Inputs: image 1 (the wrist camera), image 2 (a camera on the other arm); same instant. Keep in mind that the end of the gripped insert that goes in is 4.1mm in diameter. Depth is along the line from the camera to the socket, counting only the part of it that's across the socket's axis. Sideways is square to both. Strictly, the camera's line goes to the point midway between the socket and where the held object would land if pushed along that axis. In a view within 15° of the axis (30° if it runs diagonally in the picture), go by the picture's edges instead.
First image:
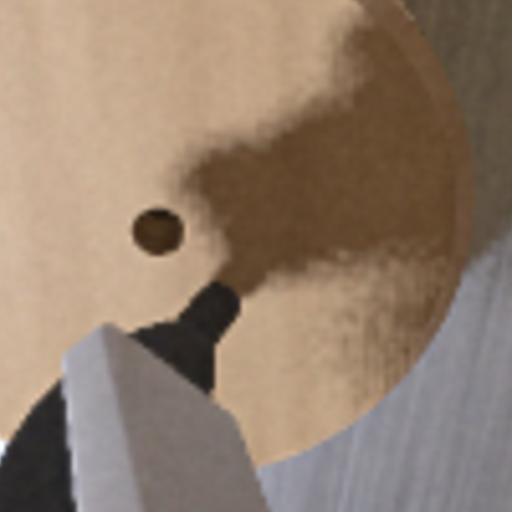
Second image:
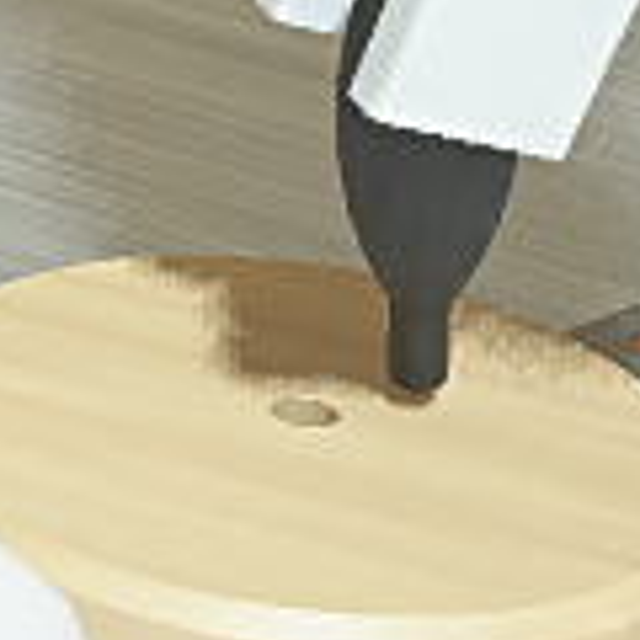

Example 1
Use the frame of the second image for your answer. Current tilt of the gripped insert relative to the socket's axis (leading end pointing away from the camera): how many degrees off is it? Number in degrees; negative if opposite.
19.2

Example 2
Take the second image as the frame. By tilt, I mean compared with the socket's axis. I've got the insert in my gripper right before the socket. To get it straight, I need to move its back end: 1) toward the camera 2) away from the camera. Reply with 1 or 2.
2

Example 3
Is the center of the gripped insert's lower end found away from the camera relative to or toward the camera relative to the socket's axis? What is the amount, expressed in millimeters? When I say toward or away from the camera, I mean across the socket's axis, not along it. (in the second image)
Away, 3 mm

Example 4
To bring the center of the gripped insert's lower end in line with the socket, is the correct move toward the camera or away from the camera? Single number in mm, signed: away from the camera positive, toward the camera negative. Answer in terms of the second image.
-3

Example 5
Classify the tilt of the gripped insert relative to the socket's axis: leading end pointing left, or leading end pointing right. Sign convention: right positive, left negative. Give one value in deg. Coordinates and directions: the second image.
4.2
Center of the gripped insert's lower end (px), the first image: (219, 302)
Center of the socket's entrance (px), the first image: (158, 232)
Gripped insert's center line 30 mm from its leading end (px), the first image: (68, 492)
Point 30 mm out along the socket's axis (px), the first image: (136, 409)
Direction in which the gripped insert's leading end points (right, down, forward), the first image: [0.52, -0.41, 0.75]
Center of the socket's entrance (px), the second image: (304, 411)
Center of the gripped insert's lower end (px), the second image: (417, 373)
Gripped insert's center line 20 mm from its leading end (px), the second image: (426, 158)
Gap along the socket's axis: 2 mm
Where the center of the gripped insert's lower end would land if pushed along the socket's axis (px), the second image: (413, 405)
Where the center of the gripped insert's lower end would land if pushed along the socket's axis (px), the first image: (219, 290)
